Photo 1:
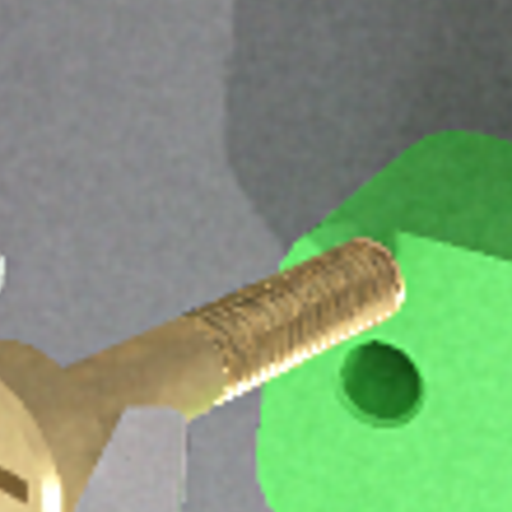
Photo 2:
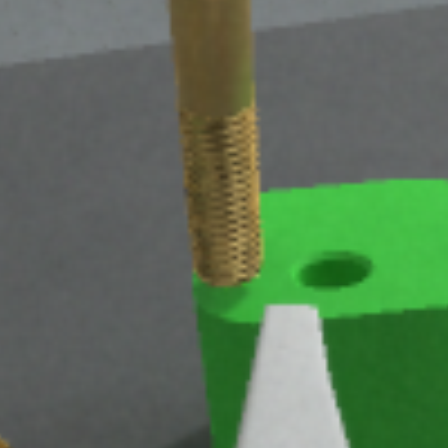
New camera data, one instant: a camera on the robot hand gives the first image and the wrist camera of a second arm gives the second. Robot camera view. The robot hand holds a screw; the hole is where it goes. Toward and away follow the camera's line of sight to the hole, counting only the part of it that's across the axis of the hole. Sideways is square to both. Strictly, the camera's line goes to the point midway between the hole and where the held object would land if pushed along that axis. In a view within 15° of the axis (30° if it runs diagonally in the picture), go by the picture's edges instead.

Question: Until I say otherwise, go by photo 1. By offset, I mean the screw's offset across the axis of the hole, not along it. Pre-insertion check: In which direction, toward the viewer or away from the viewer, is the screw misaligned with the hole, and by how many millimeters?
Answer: Toward the viewer, 11.9 mm
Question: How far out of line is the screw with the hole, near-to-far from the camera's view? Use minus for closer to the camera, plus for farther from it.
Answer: -11.9 mm
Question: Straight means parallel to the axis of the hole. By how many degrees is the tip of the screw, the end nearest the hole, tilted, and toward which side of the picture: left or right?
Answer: 13.6° to the right
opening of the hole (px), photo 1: [377, 383]
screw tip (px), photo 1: [372, 278]
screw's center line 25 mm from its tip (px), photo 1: [220, 349]
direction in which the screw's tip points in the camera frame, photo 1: [0.56, -0.36, 0.75]
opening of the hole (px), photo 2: [332, 269]
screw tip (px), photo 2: [227, 265]
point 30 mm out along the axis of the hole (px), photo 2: [316, 68]
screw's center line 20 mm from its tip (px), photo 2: [219, 153]
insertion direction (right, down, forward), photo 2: [0.04, 0.88, 0.48]
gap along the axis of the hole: 0.0030 m
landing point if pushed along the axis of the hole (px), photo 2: [229, 284]
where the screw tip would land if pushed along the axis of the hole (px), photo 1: [381, 268]
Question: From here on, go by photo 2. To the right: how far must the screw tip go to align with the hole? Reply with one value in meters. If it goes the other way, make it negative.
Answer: 0.0147
